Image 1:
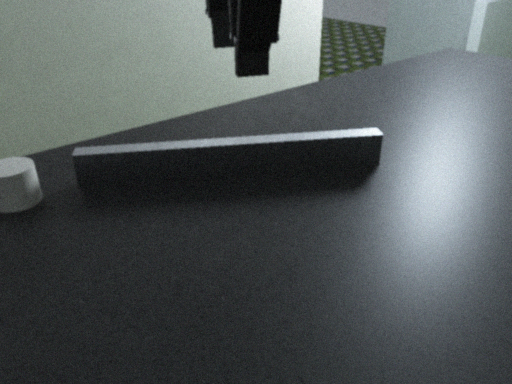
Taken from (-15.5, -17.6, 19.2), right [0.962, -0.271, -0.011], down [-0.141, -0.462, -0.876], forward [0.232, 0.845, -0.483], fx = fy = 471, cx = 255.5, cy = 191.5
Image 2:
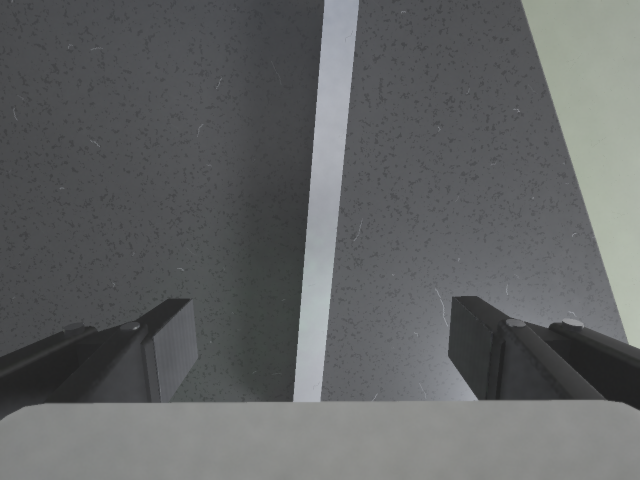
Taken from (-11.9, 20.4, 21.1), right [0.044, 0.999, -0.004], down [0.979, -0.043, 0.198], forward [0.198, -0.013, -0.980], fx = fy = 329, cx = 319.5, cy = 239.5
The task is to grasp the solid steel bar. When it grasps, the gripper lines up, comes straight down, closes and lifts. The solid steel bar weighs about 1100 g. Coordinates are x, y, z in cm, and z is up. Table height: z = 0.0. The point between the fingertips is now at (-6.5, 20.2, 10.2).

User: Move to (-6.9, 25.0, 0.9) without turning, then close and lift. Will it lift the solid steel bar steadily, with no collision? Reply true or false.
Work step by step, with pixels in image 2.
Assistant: Open fingertips: (326, 251) and (471, 250)
Their height above the table: 0.9 cm
Way in: a finger hits the solid steel bar at (326, 280).
Answer: false
